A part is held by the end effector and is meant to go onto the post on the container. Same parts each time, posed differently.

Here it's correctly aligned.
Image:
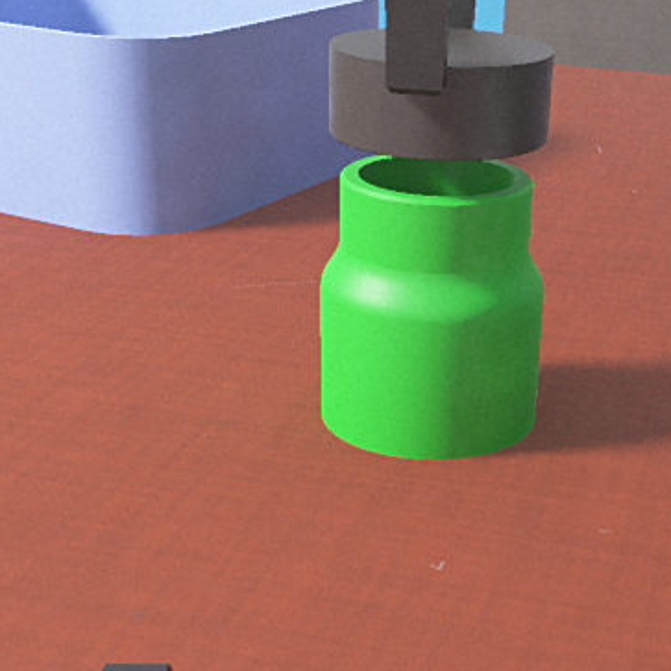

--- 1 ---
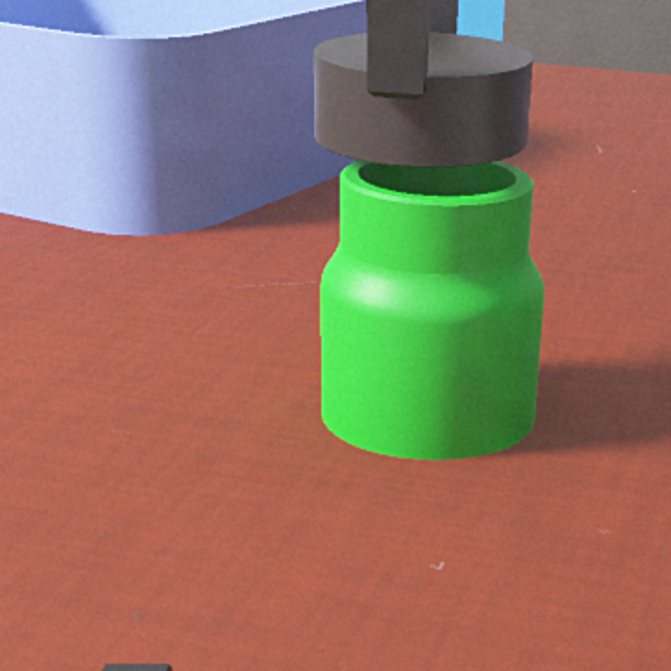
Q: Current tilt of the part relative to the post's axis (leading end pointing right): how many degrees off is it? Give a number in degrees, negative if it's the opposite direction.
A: 0

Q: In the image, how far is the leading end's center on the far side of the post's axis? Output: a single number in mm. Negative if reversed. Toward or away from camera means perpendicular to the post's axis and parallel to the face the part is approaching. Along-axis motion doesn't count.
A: 6.6

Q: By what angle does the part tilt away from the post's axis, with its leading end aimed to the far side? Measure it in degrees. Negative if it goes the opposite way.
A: 1

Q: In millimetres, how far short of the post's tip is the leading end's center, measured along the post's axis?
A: 5.6 mm

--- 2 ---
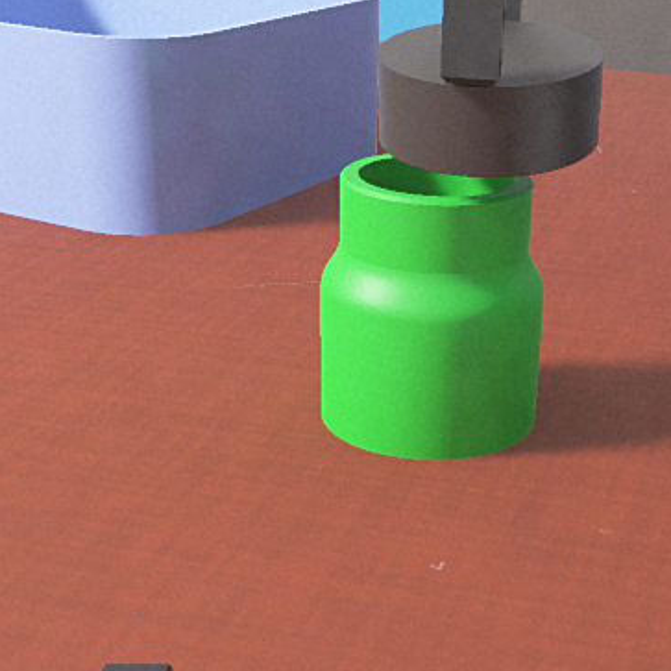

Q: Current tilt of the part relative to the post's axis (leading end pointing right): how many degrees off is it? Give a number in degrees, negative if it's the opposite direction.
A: 2

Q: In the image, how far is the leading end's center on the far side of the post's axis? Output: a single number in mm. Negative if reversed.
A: -0.9

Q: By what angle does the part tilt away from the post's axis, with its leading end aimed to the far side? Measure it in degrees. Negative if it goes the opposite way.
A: 7

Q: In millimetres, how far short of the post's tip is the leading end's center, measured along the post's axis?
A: 8.0 mm
